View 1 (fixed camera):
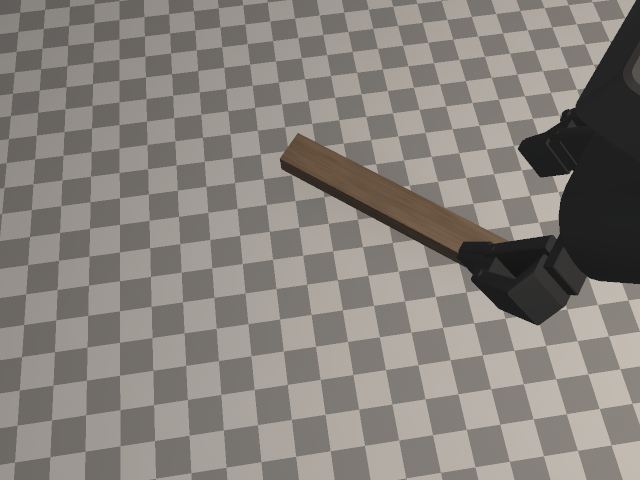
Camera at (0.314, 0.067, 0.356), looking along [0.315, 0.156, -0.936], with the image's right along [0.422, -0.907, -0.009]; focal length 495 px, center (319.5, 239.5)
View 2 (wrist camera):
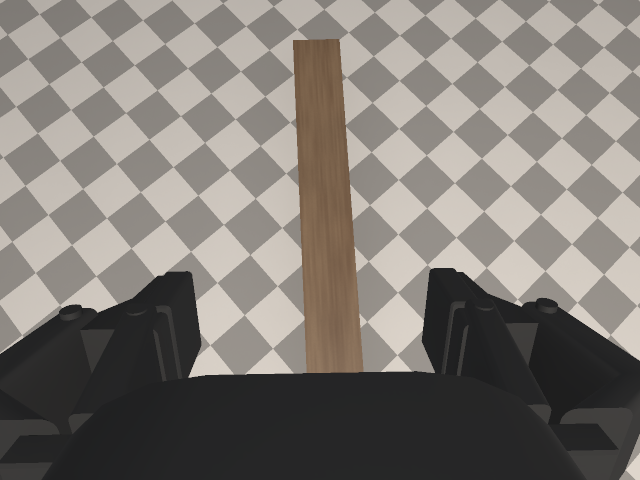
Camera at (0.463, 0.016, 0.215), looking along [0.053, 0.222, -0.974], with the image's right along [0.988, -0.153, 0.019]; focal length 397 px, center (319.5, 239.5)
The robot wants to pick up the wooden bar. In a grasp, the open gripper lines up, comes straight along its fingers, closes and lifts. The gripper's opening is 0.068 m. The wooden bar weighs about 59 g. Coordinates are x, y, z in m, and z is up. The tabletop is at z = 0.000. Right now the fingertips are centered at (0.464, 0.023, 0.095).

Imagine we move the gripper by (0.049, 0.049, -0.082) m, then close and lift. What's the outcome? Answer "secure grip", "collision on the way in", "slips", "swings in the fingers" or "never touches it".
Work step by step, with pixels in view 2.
Open fingertips: (325, 212) and (452, 211)
Their height above the table: 0.013 m
Way in: a finger hits the wooden bar at (313, 243).
Answer: collision on the way in

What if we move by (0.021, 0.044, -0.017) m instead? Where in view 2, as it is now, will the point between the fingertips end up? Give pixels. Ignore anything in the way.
(350, 181)

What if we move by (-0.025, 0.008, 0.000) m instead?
(225, 293)
